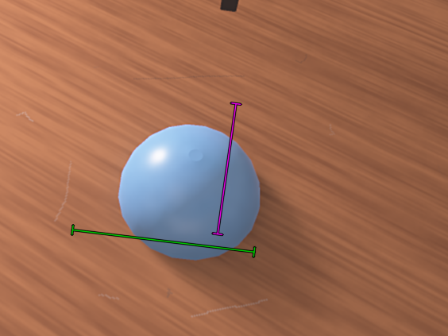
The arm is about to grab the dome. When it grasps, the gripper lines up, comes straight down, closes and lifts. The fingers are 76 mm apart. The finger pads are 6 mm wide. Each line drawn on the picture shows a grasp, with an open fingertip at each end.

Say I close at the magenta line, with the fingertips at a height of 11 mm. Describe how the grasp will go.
A finger hits the dome on the way in.
